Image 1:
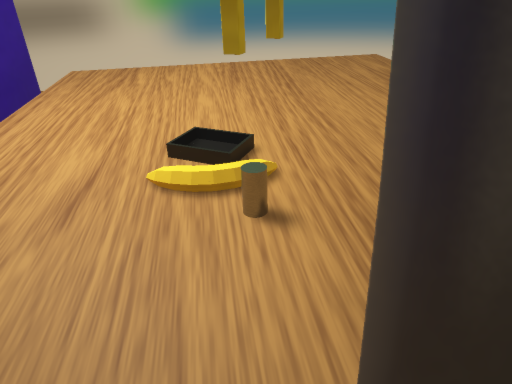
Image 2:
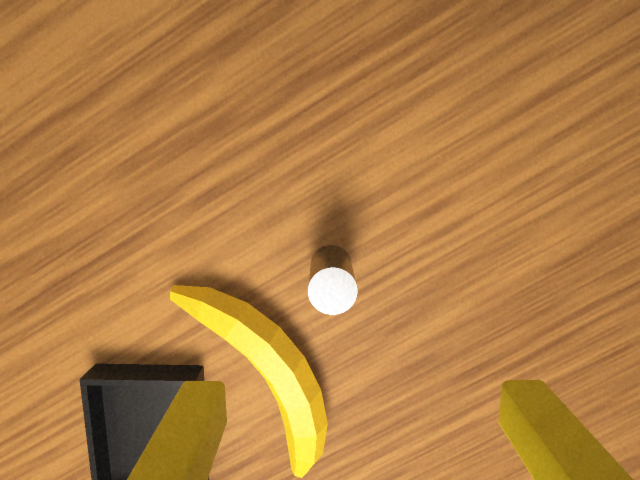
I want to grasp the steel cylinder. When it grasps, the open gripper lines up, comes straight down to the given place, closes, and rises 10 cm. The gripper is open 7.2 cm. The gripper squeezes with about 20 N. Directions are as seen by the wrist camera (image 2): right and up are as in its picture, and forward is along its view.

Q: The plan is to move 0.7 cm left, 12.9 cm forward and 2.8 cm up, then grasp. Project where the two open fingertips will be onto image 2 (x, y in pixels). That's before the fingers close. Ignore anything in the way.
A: (263, 267) and (392, 266)

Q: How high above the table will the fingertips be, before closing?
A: 3.1 cm

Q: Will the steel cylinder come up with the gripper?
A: Yes
